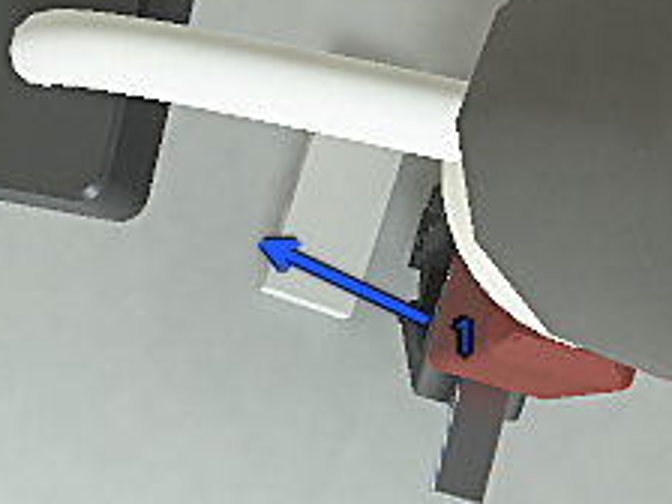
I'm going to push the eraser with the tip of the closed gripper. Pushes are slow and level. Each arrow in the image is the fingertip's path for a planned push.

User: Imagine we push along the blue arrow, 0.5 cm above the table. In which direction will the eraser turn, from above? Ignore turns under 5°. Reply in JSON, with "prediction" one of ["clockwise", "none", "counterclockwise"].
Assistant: {"prediction": "clockwise"}
